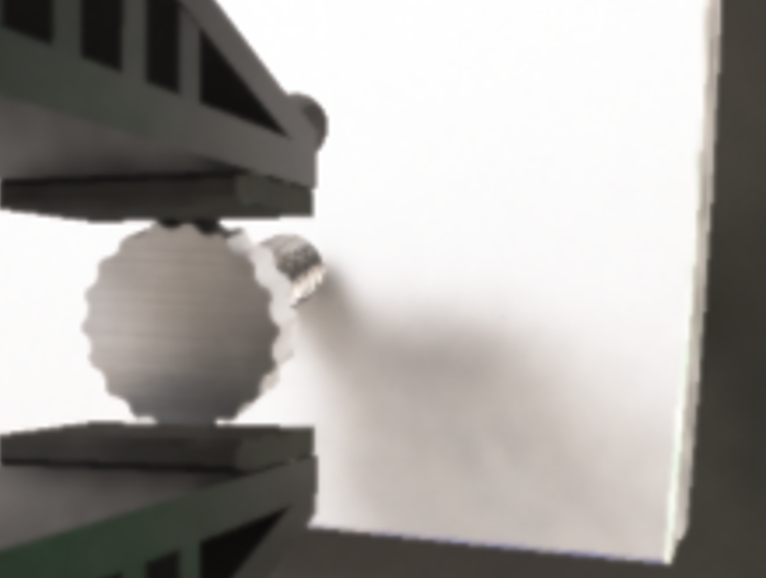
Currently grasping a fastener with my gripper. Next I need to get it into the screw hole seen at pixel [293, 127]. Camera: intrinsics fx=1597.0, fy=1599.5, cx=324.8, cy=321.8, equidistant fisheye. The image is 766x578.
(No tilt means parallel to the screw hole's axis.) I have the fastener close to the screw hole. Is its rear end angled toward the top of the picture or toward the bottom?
Bottom
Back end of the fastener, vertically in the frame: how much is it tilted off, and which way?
11°, down
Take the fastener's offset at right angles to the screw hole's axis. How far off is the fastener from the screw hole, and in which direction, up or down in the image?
11 mm down
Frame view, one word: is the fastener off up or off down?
down
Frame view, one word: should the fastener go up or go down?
up
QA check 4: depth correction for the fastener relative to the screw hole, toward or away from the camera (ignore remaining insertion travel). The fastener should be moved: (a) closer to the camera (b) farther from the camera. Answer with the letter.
b
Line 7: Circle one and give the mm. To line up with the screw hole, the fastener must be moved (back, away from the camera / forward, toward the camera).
Back, away from the camera, 4 mm
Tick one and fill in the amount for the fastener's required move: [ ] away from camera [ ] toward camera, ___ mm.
Away from camera, 4 mm
